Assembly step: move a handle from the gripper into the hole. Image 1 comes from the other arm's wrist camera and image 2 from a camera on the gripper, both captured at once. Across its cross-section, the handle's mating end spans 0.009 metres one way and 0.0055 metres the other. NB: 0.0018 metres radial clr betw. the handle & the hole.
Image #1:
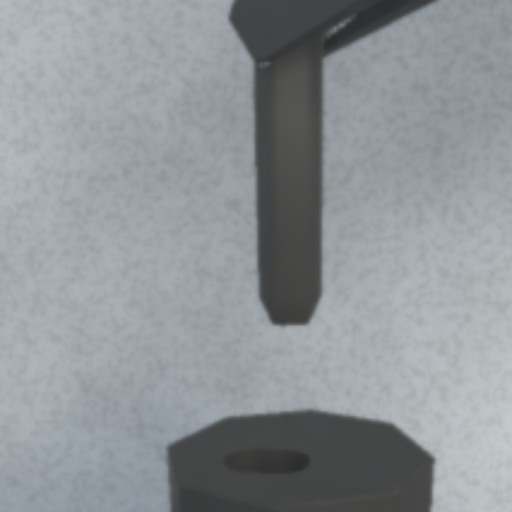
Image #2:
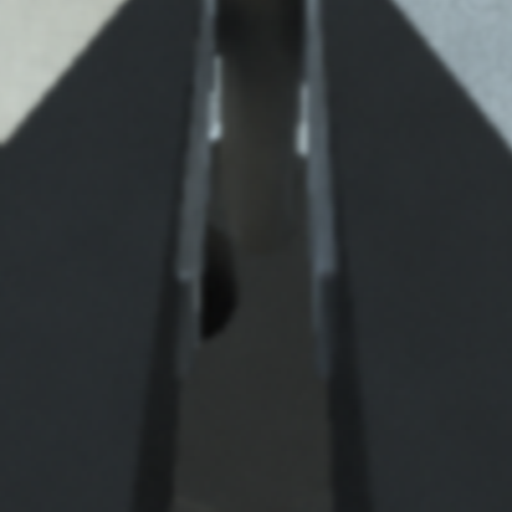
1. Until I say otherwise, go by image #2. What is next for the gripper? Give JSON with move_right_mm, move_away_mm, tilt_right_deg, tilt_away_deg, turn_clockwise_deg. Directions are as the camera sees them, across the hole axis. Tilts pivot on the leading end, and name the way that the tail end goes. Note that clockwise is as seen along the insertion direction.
{"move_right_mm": -6.5, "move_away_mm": 2.4, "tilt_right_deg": 0, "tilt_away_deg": 0, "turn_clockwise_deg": 16}
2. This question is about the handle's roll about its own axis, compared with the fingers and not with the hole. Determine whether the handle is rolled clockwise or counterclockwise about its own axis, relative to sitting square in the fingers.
Counterclockwise
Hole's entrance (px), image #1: x=267, y=460
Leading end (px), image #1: x=290, y=323
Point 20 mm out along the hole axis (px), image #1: x=264, y=321
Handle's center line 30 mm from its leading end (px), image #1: x=288, y=92
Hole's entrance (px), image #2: x=192, y=280
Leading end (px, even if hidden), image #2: x=257, y=227
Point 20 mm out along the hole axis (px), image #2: x=186, y=199
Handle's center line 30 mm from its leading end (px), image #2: x=259, y=73
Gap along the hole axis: 18.6 mm
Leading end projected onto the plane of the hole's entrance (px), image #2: x=255, y=300
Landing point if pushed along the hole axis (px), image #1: x=291, y=445
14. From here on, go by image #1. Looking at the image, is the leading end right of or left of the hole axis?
Right
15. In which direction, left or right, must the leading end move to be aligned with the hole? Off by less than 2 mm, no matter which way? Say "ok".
Left
